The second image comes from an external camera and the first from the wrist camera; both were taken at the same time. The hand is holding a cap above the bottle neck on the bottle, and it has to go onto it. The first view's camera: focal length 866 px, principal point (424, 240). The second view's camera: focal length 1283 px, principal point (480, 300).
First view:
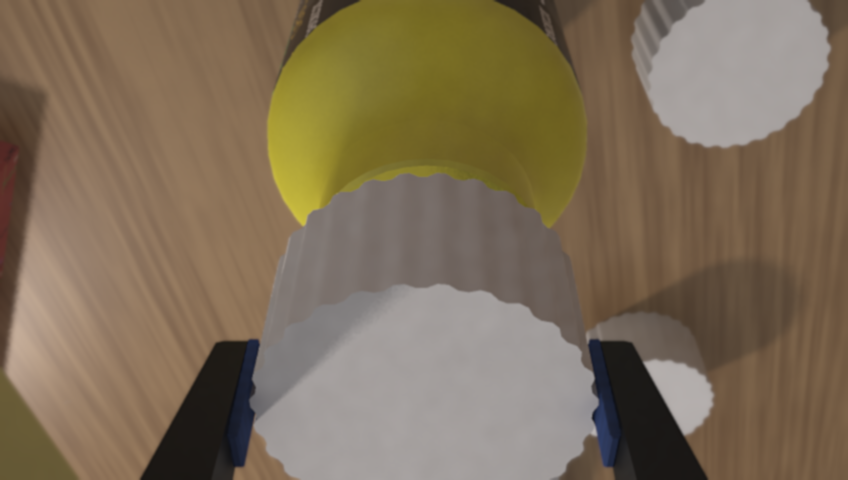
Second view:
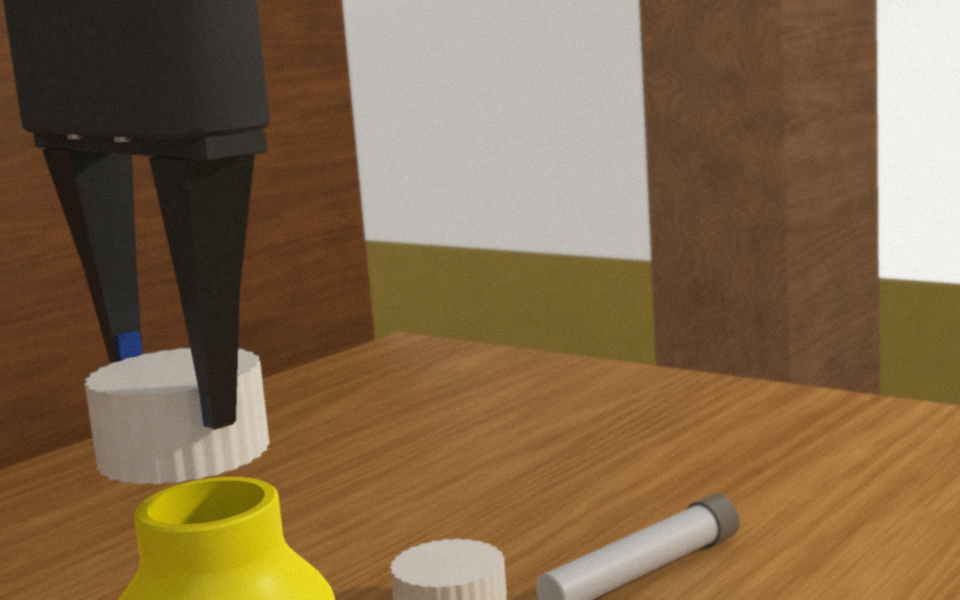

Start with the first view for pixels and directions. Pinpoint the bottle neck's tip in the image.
(427, 258)
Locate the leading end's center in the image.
(425, 297)
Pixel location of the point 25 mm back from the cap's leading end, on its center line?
(423, 402)
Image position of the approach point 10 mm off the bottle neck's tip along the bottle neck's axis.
(427, 291)
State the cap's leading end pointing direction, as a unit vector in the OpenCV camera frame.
[0.01, -0.61, 0.79]
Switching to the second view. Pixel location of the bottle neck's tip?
(206, 501)
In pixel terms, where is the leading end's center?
(184, 453)
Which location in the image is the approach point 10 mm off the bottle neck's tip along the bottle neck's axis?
(202, 472)
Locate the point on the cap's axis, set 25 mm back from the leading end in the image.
(174, 377)
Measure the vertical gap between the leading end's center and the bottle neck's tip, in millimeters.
18 mm
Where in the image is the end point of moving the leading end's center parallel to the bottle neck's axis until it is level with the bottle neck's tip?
(191, 506)
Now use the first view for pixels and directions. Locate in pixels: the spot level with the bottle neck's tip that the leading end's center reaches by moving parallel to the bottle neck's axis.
(425, 236)
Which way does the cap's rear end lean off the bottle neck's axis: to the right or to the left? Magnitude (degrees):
0°
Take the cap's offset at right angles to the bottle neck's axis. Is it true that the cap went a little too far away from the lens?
No
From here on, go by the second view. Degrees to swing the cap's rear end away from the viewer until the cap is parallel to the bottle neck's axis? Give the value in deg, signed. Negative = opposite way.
0
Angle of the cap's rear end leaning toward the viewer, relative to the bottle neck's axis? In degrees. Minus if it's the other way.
0
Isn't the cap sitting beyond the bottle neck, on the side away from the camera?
No
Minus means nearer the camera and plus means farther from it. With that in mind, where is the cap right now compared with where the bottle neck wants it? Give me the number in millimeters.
-3 mm
